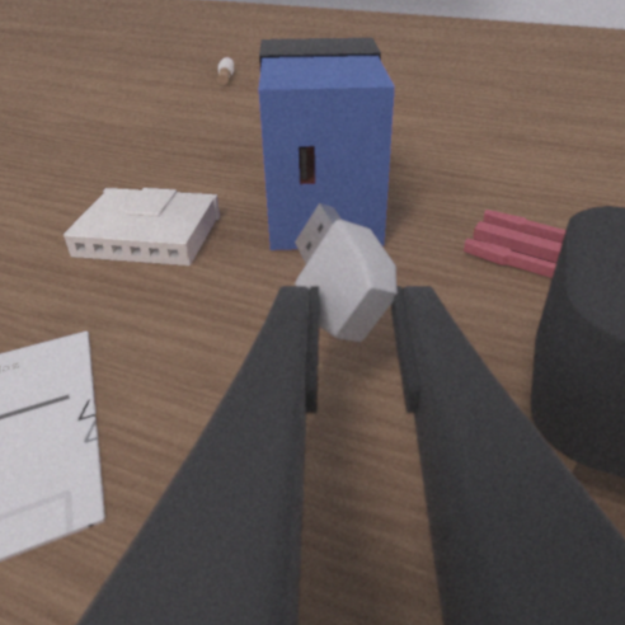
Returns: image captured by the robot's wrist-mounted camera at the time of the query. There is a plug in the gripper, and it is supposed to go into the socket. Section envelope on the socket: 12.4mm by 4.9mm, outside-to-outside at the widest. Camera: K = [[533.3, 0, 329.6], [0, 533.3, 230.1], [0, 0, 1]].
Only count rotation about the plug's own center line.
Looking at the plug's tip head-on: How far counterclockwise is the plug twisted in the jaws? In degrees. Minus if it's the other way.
33
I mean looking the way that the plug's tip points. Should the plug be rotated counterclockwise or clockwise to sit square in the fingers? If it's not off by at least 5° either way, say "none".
Counterclockwise
